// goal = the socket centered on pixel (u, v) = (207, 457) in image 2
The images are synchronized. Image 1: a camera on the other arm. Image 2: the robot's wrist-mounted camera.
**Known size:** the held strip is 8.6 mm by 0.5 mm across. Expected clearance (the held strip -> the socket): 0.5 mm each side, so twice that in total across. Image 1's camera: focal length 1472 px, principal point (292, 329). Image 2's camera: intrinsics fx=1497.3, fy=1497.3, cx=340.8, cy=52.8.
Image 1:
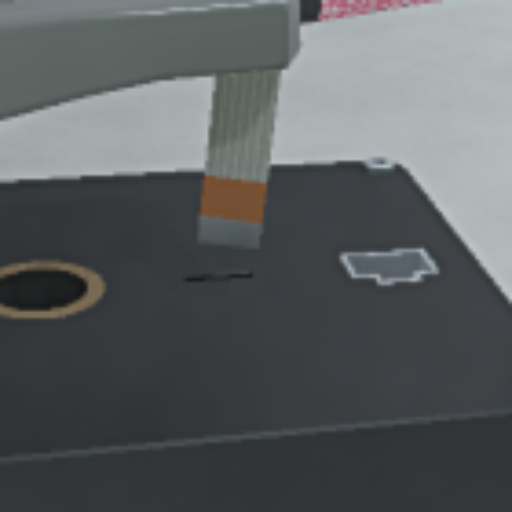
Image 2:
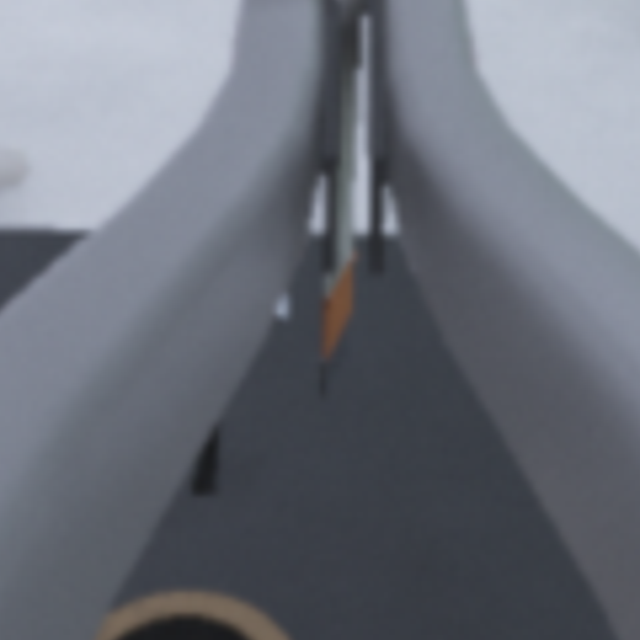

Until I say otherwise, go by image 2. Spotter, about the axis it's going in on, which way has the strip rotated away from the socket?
Clockwise
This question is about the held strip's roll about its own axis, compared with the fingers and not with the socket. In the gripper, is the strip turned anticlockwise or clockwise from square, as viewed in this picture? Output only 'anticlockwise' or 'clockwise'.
clockwise
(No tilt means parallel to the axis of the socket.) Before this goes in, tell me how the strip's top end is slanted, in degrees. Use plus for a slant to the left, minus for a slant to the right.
-1.8°
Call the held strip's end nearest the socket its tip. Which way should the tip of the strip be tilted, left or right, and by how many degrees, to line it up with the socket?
Right, 1.8 degrees
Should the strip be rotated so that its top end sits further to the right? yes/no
no
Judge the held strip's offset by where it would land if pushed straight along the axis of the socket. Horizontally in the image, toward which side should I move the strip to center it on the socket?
The left.
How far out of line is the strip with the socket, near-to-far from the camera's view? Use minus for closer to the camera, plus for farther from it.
-1.4 mm
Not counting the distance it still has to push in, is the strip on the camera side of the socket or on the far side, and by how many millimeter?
On the camera side, 1.4 mm.
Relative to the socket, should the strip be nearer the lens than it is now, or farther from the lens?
Farther
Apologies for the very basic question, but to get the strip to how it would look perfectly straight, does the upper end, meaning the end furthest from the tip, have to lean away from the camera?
No
